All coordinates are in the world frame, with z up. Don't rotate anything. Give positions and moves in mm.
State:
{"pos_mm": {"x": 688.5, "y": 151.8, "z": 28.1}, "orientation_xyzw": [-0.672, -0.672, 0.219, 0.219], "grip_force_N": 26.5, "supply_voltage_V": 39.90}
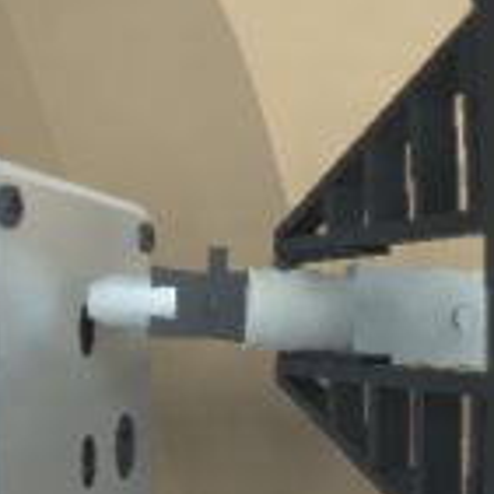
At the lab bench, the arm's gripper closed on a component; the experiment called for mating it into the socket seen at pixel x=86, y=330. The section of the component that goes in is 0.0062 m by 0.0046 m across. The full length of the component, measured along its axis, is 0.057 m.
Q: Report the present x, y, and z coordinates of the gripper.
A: {"x": 688.5, "y": 151.8, "z": 28.1}

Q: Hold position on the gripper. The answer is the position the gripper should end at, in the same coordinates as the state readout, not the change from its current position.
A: {"x": 688.5, "y": 151.8, "z": 28.1}
